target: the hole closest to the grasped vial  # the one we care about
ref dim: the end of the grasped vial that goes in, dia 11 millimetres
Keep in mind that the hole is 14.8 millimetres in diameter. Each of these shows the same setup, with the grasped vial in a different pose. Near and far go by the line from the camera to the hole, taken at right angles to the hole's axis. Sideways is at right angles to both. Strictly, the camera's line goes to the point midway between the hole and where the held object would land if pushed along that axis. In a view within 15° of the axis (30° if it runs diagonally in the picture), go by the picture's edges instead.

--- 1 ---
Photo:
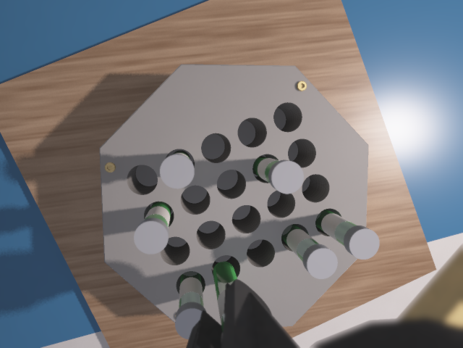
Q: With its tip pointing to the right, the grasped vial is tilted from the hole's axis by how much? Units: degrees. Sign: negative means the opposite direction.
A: 0.3
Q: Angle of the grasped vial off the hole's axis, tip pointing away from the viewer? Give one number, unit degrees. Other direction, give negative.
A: 0.5
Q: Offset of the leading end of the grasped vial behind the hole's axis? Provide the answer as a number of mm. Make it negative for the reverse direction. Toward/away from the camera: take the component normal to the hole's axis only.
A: 0.6
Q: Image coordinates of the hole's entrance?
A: (226, 269)

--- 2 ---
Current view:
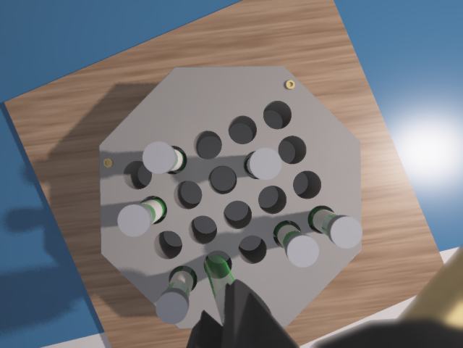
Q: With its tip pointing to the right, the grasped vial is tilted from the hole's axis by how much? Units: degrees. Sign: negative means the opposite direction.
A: -10.4
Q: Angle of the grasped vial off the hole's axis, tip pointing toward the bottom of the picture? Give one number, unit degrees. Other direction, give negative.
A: -9.4
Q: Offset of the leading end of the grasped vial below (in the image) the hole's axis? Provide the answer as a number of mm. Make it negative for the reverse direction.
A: -1.1
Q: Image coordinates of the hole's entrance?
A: (217, 264)

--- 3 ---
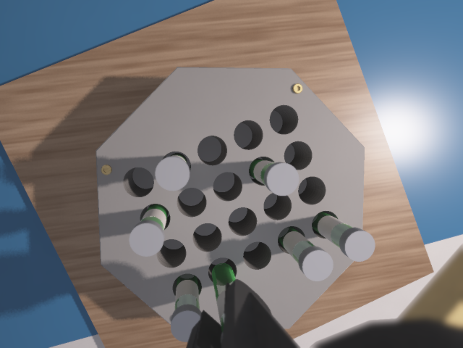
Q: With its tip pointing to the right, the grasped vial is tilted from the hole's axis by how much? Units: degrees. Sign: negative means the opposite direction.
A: -0.2
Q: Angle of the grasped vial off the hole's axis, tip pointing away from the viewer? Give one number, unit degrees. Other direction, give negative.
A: 0.6
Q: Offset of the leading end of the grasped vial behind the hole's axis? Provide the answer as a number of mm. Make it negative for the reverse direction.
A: 0.5
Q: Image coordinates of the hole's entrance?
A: (222, 271)

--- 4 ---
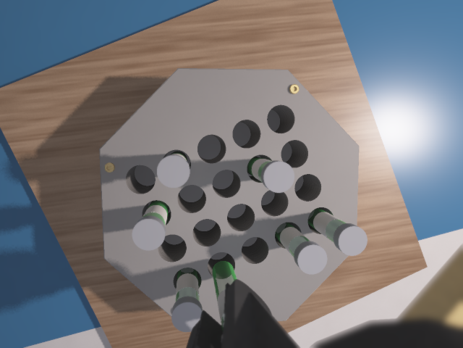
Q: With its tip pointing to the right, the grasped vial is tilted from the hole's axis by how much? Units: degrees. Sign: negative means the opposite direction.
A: 0.0
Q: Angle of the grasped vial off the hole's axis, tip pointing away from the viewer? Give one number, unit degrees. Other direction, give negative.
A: 0.0
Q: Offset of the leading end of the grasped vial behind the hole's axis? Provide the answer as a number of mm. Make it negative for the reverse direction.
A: 0.0
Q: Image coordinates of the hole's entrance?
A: (221, 265)

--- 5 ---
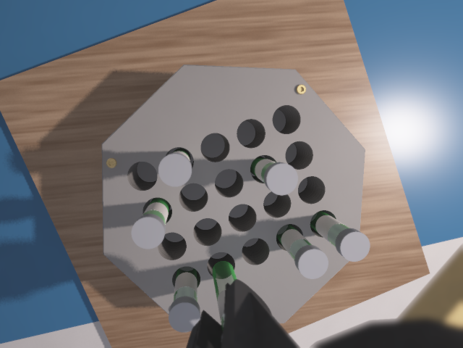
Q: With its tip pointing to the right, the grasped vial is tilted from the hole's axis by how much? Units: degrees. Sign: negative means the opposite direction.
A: -1.1
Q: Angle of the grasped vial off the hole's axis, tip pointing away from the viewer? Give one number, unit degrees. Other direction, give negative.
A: 0.7
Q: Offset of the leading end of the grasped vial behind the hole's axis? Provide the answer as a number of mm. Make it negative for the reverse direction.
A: 0.6
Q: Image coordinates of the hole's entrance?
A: (221, 265)

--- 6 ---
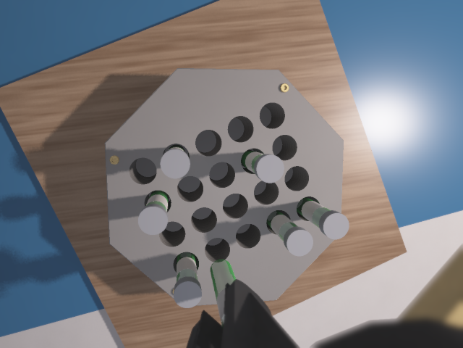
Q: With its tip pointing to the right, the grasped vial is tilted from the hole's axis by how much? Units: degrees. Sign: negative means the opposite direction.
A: 0.0
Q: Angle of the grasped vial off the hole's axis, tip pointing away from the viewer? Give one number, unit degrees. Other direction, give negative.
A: 0.1
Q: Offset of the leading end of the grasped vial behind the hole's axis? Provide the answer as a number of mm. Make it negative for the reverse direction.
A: 0.8
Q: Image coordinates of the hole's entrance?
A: (217, 250)

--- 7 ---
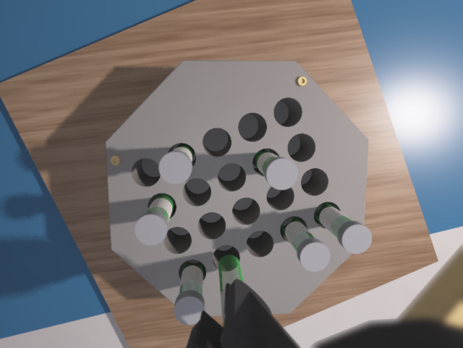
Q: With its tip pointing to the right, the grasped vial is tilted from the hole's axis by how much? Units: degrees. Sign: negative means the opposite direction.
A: 0.2
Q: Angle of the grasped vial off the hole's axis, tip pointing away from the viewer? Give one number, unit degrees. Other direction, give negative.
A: 0.1
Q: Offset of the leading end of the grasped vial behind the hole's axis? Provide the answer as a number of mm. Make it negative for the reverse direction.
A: 0.0
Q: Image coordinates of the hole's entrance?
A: (226, 258)

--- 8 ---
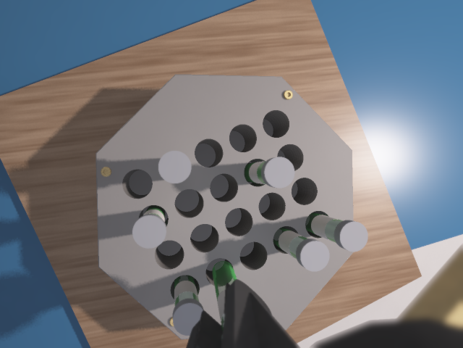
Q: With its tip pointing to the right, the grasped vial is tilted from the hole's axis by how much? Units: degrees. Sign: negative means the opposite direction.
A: 5.1
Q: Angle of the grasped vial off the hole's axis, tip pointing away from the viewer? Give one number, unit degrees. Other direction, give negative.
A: -3.7
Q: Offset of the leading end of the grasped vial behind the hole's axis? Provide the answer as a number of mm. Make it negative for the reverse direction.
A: -0.9
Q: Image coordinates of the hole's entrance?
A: (219, 272)
